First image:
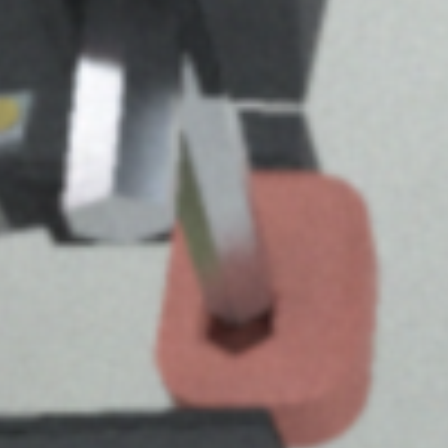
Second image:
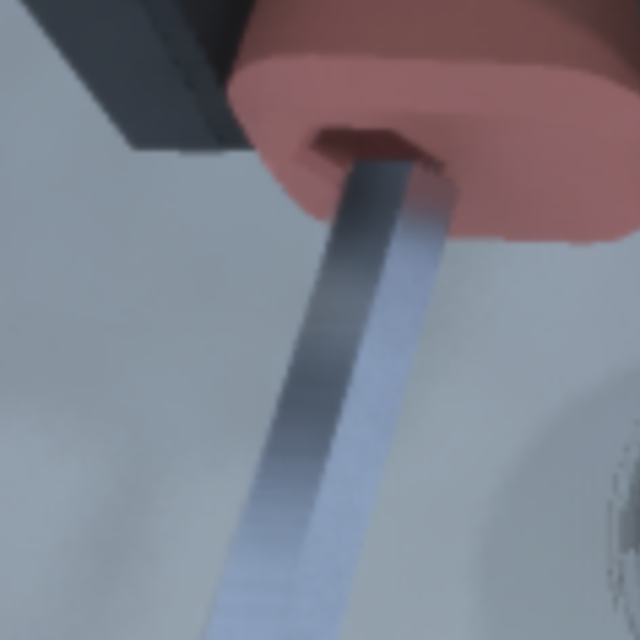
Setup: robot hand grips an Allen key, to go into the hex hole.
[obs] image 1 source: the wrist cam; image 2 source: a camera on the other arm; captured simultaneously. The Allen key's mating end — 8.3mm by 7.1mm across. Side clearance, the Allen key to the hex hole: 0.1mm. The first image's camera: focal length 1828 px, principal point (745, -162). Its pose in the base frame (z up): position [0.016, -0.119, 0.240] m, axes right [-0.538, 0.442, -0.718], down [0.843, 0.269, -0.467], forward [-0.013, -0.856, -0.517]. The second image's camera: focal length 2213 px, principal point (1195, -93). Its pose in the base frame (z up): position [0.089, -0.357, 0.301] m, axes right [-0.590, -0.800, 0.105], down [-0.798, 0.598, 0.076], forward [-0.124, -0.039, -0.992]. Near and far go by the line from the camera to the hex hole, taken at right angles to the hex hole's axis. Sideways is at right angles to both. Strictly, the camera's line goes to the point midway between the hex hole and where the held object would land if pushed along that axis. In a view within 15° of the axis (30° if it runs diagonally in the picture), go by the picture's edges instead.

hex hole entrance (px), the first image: (239, 318)
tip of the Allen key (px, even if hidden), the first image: (240, 292)
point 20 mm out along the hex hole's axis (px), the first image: (211, 236)
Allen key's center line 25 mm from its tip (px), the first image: (213, 194)
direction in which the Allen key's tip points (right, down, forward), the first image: [-0.11, 0.60, 0.79]
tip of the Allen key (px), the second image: (401, 179)
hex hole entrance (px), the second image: (368, 161)
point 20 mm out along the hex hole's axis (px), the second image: (292, 439)
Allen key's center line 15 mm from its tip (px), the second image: (340, 388)
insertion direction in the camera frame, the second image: [0.02, -0.81, 0.59]
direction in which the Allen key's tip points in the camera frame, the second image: [0.06, -0.83, 0.56]
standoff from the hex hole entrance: 1.3 mm
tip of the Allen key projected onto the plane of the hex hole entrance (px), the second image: (406, 162)
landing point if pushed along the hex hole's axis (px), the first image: (242, 297)

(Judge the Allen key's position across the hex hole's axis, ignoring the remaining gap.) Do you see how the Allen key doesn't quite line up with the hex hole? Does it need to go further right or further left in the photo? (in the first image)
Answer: It needs to go further left.

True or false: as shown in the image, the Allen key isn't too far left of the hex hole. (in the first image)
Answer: True

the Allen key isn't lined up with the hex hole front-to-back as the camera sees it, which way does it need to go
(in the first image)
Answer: forward, toward the camera

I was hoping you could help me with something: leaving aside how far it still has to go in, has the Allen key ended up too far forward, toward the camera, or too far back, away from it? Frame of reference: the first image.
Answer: back

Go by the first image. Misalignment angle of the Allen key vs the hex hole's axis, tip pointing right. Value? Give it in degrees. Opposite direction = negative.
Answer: -1.3

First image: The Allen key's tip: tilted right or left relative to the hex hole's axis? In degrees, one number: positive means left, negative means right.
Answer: 1.3

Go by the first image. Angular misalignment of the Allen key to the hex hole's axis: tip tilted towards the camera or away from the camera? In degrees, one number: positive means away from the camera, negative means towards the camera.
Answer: 3.0

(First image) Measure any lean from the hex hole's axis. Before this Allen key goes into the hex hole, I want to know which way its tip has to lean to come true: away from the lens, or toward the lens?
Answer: Toward the lens

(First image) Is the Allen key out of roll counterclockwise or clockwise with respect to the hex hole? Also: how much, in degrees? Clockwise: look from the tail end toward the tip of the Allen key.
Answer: 4.1° counterclockwise
